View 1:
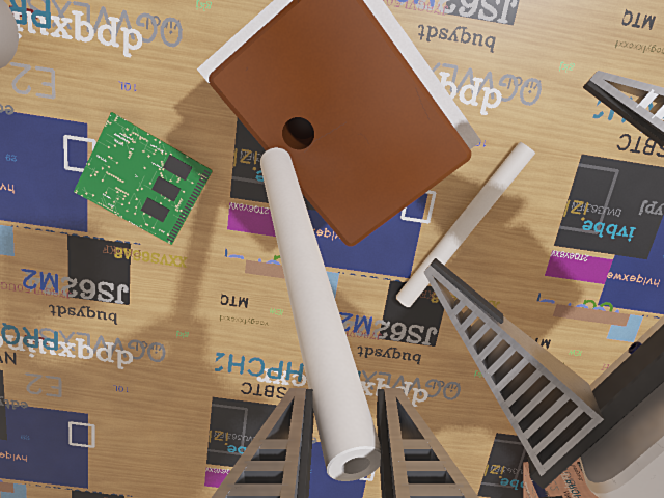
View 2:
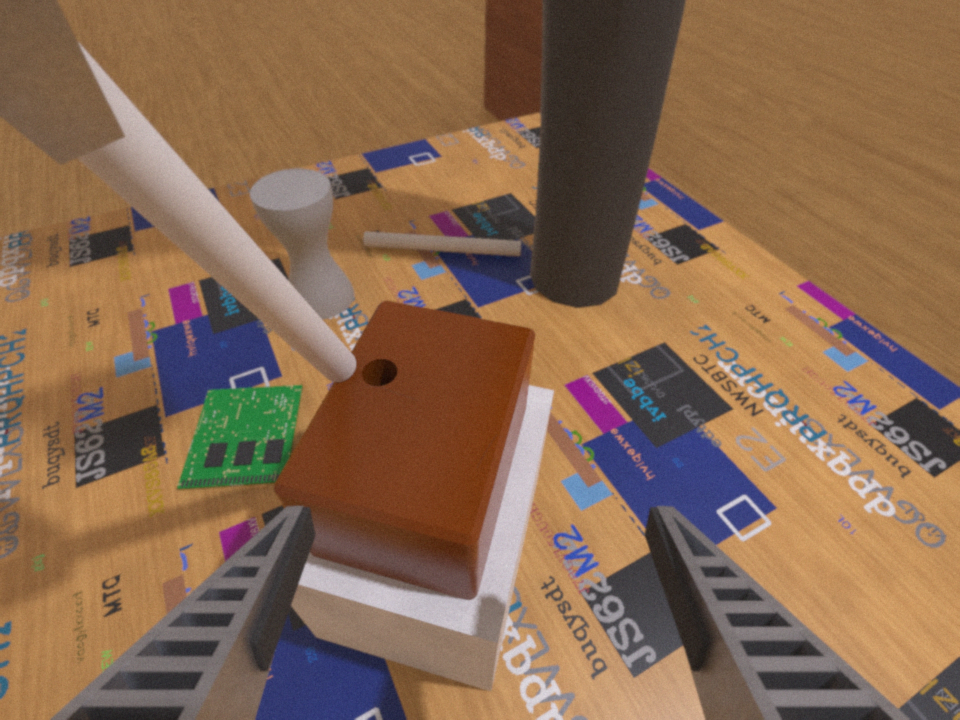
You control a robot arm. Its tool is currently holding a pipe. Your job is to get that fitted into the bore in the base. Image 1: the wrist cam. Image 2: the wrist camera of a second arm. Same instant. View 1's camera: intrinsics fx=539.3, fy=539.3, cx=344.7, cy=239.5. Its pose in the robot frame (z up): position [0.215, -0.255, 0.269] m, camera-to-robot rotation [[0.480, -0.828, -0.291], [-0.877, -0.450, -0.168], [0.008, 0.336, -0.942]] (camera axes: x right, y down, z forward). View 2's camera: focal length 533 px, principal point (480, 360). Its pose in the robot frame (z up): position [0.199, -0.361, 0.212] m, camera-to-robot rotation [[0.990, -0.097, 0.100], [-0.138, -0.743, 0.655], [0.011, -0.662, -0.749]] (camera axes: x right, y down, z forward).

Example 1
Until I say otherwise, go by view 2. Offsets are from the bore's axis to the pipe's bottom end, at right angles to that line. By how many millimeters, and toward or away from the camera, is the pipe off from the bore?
4.4 mm away from the camera.

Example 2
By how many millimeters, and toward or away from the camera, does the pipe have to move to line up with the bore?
4.4 mm toward the camera.

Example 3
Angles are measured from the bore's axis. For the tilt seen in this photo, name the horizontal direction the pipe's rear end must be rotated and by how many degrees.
Right, 12.3°

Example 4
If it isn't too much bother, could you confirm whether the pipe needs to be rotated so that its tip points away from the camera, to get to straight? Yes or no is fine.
No

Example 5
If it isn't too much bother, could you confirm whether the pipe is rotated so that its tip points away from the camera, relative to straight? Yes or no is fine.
Yes

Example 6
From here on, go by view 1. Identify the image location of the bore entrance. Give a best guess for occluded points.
(298, 133)

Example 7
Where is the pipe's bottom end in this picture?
(275, 161)

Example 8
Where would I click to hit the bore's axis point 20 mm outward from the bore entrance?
(293, 143)

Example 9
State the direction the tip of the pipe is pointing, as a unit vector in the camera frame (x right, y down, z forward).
[-0.23, -0.59, 0.78]

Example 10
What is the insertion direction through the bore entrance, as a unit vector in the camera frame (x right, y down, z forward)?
[-0.01, -0.34, 0.94]

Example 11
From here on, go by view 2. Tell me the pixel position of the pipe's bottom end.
(339, 365)

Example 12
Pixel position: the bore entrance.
(379, 372)

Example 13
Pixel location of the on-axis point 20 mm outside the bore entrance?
(369, 324)

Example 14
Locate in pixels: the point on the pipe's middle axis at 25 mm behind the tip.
(305, 331)

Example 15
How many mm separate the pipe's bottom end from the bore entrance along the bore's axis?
2.0 mm

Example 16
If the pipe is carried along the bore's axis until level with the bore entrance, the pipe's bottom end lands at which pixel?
(340, 370)

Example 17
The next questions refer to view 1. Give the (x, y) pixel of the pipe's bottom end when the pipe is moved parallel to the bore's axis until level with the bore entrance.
(276, 160)
